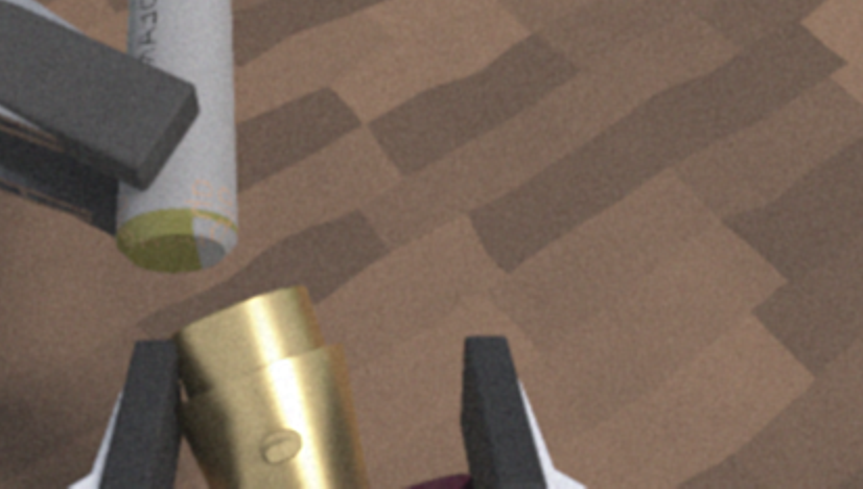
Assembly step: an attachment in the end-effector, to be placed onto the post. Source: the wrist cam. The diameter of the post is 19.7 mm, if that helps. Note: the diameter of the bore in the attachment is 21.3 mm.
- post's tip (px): (177, 254)
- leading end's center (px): (238, 312)
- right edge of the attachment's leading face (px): (305, 287)
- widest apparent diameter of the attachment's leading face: 146 px
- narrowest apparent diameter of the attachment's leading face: 17 px
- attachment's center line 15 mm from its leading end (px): (267, 403)
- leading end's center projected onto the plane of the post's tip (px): (237, 272)

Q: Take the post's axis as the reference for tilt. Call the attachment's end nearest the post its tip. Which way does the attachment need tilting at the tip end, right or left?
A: Right

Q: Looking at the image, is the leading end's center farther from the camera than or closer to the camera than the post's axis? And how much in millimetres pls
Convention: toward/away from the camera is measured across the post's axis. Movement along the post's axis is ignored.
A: 8.5 mm farther

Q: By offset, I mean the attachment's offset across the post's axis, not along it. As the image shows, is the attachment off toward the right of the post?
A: Yes

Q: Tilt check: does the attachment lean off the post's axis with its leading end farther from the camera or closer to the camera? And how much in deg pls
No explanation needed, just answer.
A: 13° closer
